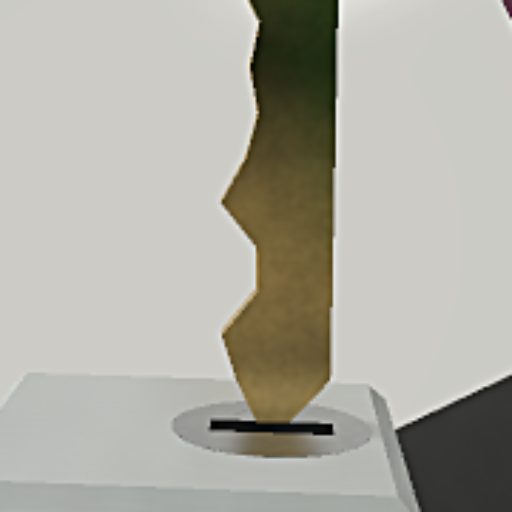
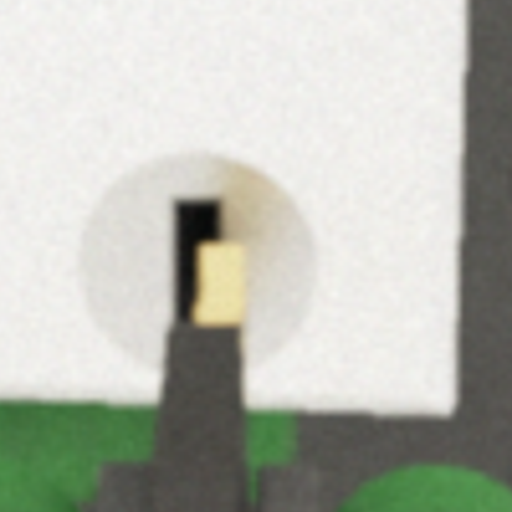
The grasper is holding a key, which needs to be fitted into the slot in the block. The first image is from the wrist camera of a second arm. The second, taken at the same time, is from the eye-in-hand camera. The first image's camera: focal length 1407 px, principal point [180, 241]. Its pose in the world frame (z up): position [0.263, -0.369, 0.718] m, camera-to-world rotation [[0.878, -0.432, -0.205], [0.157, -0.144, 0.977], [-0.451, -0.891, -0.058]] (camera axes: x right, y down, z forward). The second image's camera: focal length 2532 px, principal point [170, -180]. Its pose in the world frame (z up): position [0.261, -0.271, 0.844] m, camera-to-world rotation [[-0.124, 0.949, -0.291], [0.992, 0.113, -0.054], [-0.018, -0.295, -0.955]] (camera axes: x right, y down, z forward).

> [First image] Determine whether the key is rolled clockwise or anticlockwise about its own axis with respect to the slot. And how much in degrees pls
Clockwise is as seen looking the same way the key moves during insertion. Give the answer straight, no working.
3 degrees anticlockwise
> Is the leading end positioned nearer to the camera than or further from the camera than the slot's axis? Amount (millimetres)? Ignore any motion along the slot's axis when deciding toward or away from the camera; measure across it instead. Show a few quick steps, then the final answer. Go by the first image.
The first image: leading end at [272, 418], slot at [271, 427]
The second image: leading end at [226, 270], slot at [197, 267]
Let g be the gap along the axis, d the offset away from the first image's camera, and s the offset to the right in the first image
s ≈ 0.0 mm
In the first image it looks 0.7 mm out along the axis: 0.96 g + 0.28 d = 0.7
In the second image it looks 1.7 mm across the axis (right is positive): 0.99 d + 0.15 s = 1.7
Solving: g = 0.2 mm, d = 1.7 mm
Answer: 1.7 mm further
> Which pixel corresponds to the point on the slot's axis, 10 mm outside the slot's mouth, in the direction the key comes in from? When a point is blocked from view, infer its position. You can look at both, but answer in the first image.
[275, 285]
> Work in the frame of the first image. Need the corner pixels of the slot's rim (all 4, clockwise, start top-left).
[210, 419], [332, 424], [334, 435], [209, 431]
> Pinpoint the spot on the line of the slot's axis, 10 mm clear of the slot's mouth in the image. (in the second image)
[185, 335]
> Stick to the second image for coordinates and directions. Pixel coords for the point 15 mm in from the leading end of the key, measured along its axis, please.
[221, 373]
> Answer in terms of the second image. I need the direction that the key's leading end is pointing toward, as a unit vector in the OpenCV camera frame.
[0.04, -0.18, 0.98]
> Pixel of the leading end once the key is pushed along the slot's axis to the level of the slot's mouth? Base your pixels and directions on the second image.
[226, 268]
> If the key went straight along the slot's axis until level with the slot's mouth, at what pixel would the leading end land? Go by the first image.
[272, 421]
